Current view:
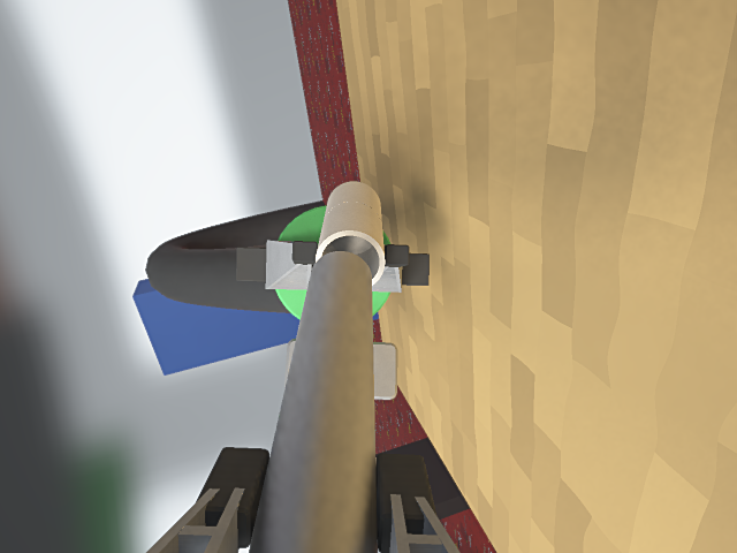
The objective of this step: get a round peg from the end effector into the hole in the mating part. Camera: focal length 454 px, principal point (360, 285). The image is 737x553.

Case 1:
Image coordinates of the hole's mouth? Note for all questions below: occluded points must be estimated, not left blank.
(350, 262)

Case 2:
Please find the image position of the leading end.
(341, 276)

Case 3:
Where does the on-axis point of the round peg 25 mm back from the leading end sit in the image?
(337, 316)

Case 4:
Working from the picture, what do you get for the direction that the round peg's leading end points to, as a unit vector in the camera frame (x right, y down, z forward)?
[0.01, -0.50, 0.87]

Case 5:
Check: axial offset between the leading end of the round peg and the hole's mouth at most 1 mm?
no

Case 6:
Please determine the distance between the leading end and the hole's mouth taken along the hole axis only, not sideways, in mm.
10.8

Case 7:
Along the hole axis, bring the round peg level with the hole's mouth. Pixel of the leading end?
(342, 261)

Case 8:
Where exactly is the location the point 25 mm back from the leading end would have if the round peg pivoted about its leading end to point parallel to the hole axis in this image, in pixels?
(337, 316)

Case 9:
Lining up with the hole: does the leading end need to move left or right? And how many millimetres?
2.7 mm right

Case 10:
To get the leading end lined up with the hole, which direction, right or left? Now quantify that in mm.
2.7 mm right
